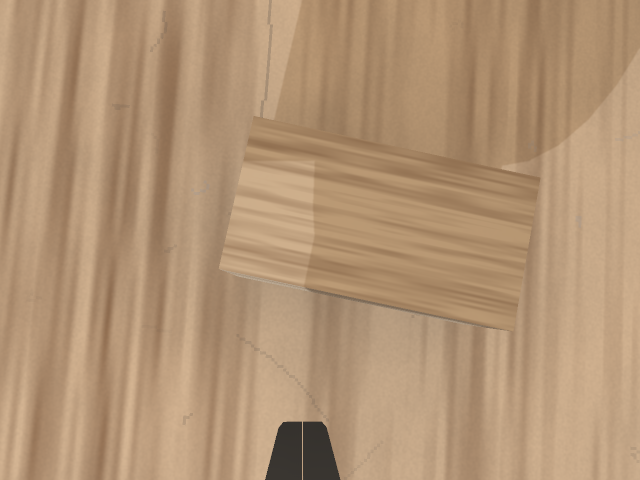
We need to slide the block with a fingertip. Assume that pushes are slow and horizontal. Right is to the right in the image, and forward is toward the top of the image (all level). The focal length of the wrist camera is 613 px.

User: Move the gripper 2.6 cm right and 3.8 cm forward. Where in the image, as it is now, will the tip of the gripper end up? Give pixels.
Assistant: (433, 233)

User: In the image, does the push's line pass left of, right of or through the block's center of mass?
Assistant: Right of it

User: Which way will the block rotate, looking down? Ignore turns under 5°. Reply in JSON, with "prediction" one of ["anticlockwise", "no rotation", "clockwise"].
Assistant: {"prediction": "anticlockwise"}
